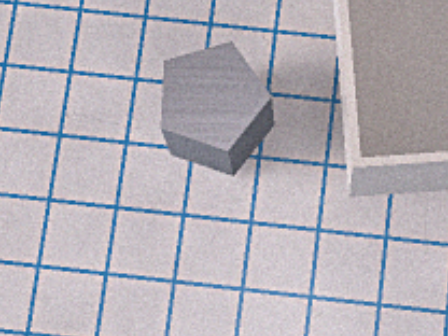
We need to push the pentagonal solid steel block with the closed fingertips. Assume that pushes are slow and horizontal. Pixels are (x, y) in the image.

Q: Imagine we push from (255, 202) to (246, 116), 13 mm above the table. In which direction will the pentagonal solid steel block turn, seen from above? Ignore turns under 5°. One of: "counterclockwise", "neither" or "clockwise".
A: counterclockwise
